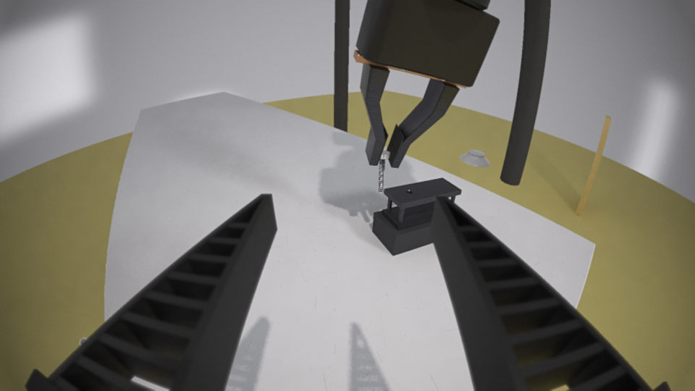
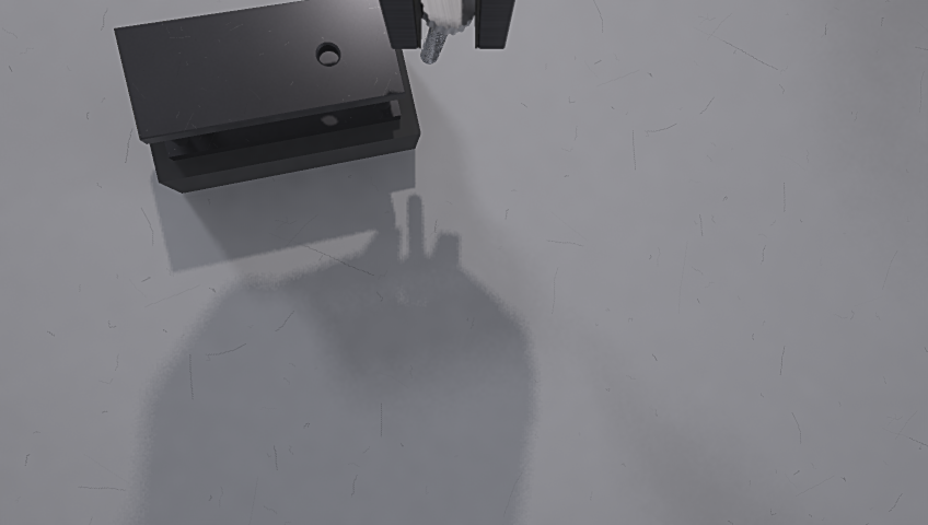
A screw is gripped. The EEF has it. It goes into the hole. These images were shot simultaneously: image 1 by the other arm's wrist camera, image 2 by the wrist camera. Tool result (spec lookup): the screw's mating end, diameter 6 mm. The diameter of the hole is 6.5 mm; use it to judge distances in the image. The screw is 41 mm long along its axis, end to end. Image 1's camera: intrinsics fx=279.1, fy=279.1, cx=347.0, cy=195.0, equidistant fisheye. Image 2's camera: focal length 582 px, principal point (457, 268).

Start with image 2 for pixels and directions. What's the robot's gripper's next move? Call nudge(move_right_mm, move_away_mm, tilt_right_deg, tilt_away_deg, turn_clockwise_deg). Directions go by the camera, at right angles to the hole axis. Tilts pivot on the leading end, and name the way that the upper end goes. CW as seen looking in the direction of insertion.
nudge(-31.7, -2.2, -1, 2, 0)
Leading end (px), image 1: (380, 191)
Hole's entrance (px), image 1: (409, 191)
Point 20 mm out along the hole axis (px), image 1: (411, 174)
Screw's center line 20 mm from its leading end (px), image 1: (381, 173)
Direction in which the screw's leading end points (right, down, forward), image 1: [0.01, 0.89, 0.45]
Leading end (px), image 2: (429, 55)
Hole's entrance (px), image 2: (328, 54)
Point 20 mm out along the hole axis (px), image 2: (323, 27)
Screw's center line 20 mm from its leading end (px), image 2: (437, 32)
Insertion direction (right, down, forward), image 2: [-0.16, 0.02, 0.99]
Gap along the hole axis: 0.3 cm
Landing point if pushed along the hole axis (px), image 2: (428, 58)
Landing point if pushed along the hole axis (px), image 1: (380, 194)
